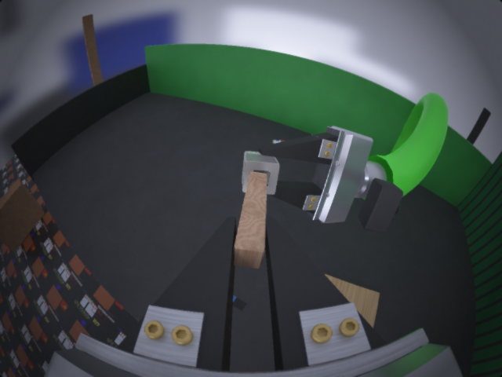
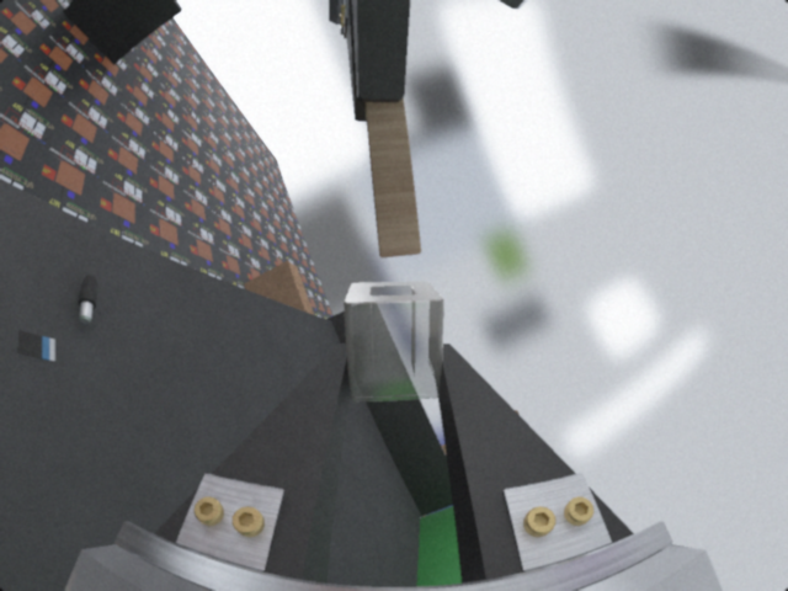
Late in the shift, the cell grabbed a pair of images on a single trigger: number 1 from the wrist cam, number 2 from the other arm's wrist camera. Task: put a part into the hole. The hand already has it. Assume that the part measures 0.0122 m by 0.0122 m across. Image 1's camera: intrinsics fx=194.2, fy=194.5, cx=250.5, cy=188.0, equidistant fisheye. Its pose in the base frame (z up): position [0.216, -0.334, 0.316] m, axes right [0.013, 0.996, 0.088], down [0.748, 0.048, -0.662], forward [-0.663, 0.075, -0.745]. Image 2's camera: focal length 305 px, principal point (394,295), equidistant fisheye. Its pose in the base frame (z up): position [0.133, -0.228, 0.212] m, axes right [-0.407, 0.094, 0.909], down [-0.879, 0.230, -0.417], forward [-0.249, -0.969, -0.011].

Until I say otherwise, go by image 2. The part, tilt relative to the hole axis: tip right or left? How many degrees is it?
Right, 5°

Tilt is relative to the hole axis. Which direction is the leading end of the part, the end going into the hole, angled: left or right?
right

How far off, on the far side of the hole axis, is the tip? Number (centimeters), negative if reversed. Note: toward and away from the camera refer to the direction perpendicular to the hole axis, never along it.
0.38

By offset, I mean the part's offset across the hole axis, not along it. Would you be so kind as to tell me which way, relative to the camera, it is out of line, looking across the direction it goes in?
Away from the camera

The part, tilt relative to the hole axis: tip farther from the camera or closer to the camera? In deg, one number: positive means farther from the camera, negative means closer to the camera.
-7

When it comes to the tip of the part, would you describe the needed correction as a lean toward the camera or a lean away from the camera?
Away
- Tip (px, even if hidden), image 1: (257,179)
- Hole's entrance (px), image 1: (260,178)
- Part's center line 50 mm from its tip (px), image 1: (252,224)
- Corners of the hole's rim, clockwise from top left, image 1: (253,169), (270,171), (267,186), (251,185)
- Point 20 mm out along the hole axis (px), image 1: (263,189)
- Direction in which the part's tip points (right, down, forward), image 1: [0.08, -0.48, 0.87]
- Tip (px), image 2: (399,256)
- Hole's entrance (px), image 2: (392,290)
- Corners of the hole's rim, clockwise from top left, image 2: (370,286), (411,285), (416,294), (370,295)
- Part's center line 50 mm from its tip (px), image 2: (383,106)
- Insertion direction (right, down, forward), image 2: [0.01, 0.97, 0.23]
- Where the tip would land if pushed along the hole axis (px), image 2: (400,287)
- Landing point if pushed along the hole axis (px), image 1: (256,174)

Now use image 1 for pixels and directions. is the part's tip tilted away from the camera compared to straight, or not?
no

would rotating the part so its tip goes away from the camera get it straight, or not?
yes
